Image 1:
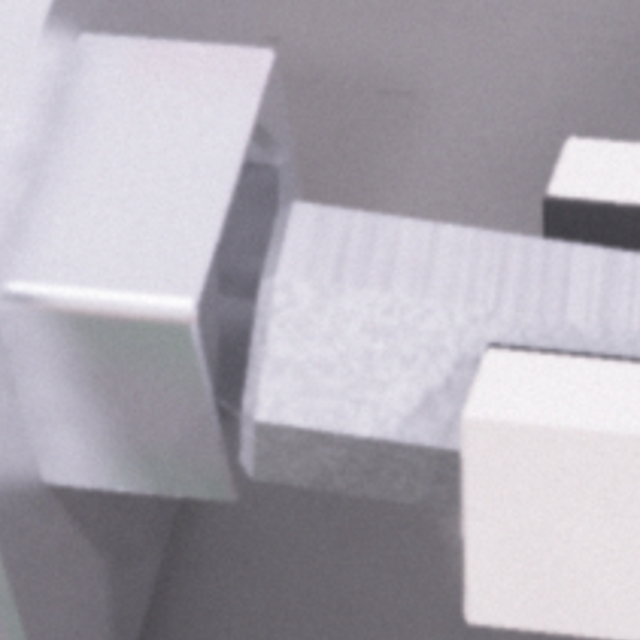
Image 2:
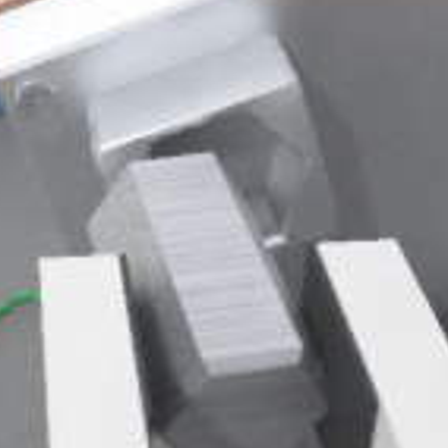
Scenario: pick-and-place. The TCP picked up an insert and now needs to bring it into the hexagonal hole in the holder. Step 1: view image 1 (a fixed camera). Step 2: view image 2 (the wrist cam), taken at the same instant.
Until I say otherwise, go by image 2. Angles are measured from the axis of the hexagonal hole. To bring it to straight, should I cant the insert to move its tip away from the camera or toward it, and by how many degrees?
Tip away from the camera, 10°
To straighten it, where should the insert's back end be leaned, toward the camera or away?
It should be leaned toward the camera.
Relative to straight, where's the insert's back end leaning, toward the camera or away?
It's leaning away from the camera.
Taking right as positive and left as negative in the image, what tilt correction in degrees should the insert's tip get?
5°
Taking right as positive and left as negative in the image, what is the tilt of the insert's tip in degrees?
-5°
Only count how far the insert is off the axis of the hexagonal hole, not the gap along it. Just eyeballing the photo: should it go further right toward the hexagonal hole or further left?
It should go further right.
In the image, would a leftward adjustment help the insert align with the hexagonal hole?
No
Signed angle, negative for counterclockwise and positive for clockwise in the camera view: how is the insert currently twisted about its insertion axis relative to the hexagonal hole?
19°
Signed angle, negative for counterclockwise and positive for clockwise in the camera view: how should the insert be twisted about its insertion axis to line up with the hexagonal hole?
-19°
